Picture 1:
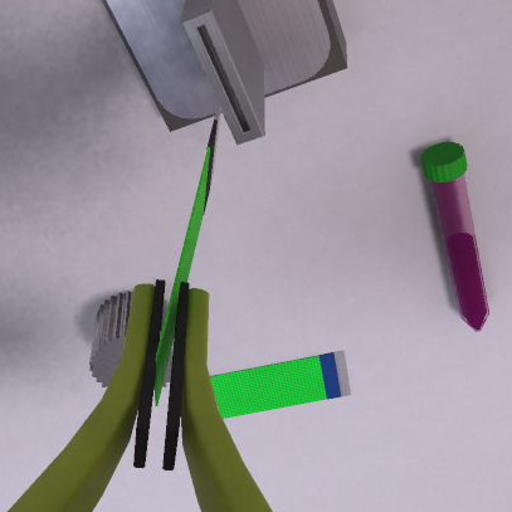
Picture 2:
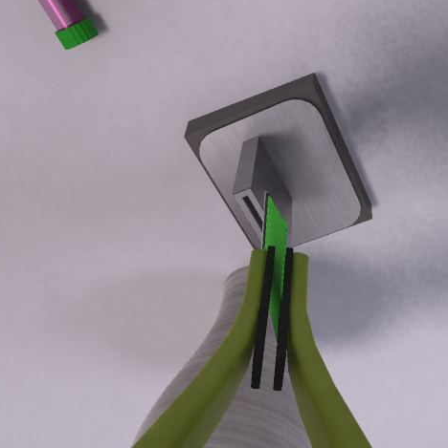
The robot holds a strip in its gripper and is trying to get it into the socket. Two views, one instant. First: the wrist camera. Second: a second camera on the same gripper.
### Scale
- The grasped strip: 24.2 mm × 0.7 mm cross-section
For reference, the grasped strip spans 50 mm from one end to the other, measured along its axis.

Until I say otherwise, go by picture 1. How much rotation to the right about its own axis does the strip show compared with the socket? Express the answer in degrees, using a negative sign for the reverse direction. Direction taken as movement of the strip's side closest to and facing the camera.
30
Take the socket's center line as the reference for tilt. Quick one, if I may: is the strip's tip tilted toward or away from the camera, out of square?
Toward
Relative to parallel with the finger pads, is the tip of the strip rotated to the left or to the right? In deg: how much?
8° right
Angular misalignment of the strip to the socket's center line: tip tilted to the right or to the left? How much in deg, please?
7° right
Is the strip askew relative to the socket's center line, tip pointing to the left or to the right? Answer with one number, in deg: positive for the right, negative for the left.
7
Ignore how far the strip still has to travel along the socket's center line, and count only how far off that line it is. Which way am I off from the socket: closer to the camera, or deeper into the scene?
Deeper into the scene.
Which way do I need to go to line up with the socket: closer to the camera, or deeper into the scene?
Closer to the camera.
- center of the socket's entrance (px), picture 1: (224, 82)
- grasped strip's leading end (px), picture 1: (215, 142)
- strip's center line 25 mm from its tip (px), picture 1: (188, 252)
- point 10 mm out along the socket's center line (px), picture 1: (222, 104)
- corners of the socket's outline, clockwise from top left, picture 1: (196, 28), (203, 25), (250, 131), (243, 133)
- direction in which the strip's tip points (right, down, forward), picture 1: [0.19, -0.86, 0.48]
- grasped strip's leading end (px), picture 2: (263, 231)
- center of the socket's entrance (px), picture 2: (262, 227)
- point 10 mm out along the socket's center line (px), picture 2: (260, 245)
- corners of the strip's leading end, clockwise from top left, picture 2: (264, 192), (267, 192), (261, 270), (259, 269)
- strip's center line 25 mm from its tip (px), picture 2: (270, 252)
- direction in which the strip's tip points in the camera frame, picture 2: [-0.17, -0.16, 0.97]
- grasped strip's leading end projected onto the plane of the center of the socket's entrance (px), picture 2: (265, 209)
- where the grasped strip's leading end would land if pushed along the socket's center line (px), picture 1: (218, 113)
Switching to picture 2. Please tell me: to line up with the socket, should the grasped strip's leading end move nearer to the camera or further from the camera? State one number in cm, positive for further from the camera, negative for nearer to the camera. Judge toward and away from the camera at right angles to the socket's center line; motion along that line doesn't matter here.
0.72
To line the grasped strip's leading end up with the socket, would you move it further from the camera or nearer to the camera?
further
